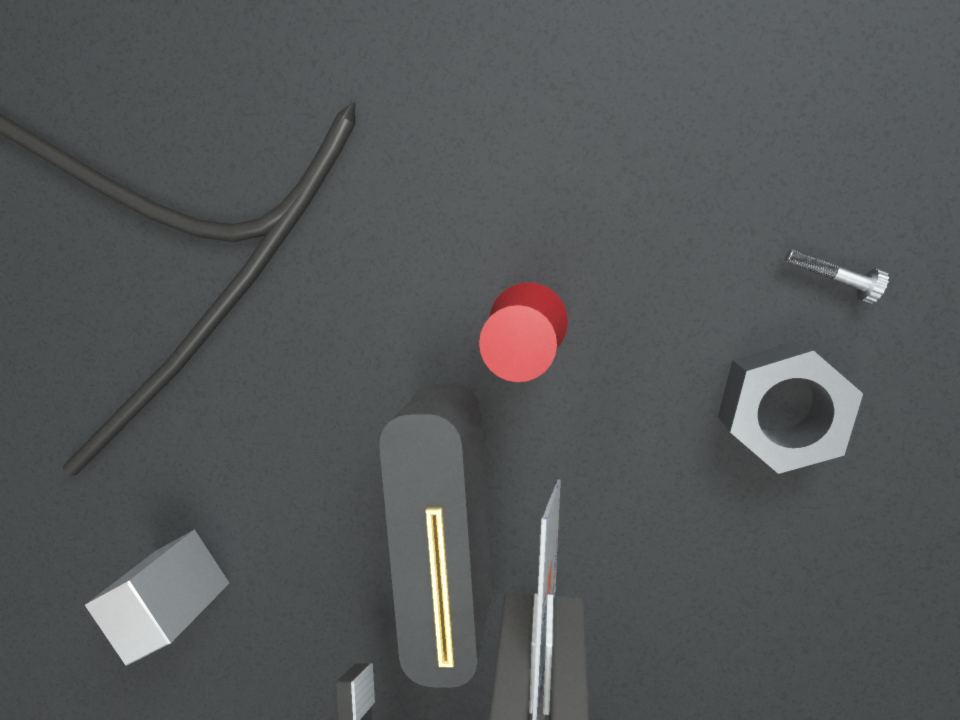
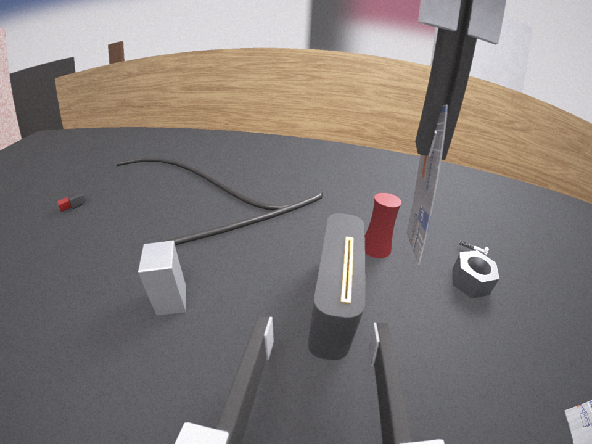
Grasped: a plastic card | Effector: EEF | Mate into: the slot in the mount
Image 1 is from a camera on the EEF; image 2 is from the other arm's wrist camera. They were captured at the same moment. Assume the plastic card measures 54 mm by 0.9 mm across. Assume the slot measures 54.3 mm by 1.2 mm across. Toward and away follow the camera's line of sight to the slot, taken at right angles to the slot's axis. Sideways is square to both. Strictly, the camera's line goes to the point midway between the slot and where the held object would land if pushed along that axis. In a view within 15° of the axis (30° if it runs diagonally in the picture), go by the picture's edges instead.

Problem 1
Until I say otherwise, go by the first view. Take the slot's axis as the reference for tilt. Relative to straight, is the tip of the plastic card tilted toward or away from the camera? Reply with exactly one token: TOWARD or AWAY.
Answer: AWAY

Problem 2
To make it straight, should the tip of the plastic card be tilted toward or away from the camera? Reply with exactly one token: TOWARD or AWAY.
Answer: TOWARD

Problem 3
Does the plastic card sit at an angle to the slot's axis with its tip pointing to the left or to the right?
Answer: right

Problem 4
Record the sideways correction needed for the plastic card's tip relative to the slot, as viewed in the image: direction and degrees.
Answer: Left, 4°

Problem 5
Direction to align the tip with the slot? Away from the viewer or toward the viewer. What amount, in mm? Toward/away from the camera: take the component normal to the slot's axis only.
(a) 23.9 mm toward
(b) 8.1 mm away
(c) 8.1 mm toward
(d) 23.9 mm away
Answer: d

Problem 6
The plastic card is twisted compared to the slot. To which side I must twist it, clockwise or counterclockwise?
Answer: Counterclockwise

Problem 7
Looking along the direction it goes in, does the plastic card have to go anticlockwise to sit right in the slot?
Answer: Yes
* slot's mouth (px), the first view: (439, 590)
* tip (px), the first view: (555, 566)
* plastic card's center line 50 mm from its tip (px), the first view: (546, 612)
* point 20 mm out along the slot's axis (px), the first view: (427, 624)
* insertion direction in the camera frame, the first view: [0.13, -0.18, 0.97]
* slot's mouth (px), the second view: (348, 265)
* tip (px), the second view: (412, 247)
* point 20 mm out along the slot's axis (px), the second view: (353, 239)
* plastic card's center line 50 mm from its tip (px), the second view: (427, 169)
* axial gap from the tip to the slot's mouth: 9.6 mm
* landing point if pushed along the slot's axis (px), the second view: (408, 258)
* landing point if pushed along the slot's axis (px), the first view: (555, 551)
